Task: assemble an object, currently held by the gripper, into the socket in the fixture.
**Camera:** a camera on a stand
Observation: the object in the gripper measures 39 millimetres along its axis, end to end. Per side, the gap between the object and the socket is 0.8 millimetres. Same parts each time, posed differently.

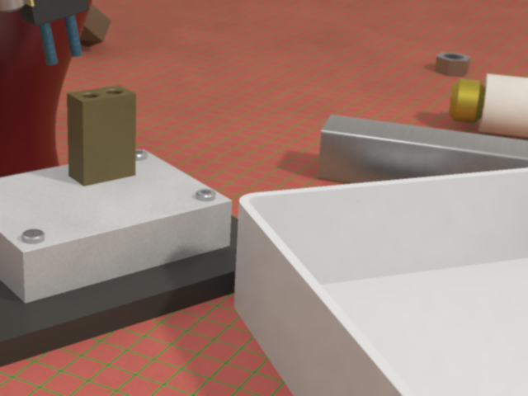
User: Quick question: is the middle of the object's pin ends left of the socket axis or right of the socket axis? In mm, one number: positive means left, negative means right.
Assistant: +11
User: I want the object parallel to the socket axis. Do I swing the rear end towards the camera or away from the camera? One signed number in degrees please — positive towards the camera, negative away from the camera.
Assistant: -5
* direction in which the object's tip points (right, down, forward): [0.08, 0.87, 0.48]

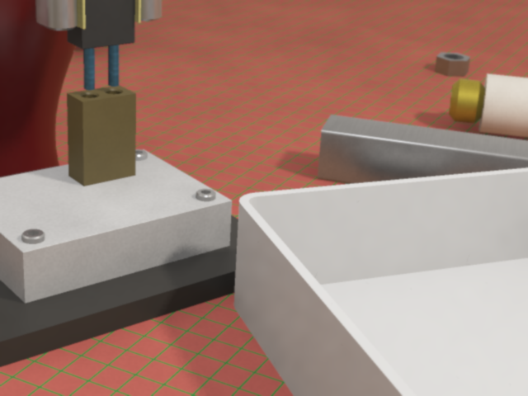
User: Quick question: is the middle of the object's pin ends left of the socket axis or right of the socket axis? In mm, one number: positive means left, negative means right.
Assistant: 0
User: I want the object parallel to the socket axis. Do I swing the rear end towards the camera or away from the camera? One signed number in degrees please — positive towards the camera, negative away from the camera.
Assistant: 0
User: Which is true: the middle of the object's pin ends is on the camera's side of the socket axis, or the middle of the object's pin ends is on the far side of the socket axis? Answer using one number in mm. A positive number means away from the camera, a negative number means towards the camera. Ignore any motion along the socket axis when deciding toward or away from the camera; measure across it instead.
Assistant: 0
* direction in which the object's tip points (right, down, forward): [-0.06, 0.92, 0.39]
